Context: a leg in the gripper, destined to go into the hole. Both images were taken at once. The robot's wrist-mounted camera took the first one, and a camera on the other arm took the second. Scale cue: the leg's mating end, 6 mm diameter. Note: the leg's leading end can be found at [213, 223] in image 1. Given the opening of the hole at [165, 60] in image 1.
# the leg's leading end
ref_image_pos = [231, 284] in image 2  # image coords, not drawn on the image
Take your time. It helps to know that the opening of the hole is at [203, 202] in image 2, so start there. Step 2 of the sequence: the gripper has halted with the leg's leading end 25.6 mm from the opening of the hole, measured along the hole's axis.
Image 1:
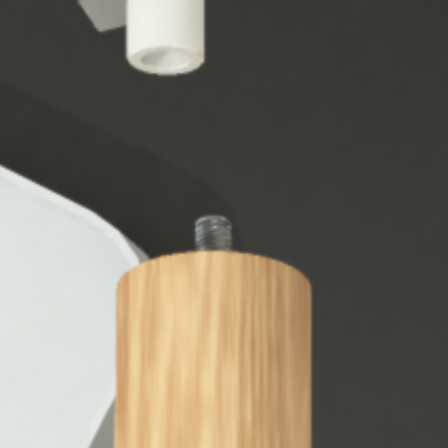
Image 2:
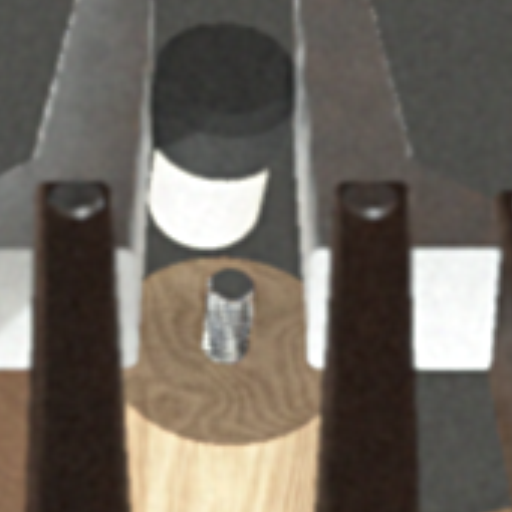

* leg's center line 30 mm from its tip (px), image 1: [213, 399]
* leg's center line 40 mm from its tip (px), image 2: [213, 480]
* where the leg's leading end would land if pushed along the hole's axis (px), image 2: [258, 165]
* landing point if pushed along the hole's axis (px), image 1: [213, 69]
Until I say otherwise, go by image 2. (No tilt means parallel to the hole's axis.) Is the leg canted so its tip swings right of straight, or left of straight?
Left
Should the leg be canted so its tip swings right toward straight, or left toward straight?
Right
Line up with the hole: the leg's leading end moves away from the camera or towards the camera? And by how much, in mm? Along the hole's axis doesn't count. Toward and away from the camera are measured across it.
towards, 6.6 mm
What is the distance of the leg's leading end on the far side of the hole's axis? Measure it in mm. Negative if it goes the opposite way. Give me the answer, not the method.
+6.6
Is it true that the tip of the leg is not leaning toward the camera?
Yes
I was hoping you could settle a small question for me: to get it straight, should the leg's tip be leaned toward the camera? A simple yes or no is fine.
Yes
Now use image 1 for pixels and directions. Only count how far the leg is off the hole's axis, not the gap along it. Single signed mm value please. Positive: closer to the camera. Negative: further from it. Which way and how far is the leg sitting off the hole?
-3.3
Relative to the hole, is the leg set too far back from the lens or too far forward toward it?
Too far back from the lens, 3.3 mm.
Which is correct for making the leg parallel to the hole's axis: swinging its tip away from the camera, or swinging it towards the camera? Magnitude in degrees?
towards, 11°
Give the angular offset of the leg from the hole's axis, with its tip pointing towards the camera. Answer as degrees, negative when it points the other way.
-11
